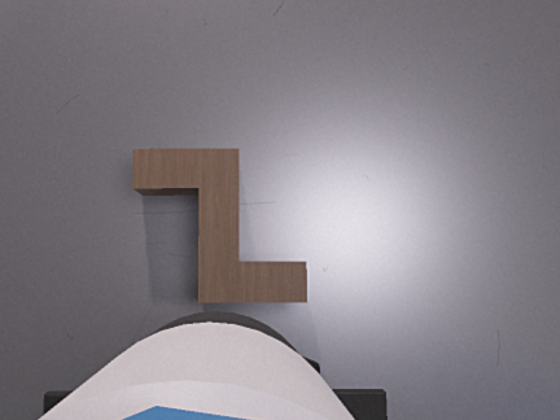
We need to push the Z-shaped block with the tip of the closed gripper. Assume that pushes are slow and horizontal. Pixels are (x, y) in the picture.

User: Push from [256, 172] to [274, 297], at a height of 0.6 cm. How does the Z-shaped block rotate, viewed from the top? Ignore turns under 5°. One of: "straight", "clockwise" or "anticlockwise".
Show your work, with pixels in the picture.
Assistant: In the picture, it goes mostly down.
The center of mass is at [219, 226].
The push's line passes right of the center of mass.
Pushing down, right of the center of mass, turns it clockwise.
Answer: clockwise
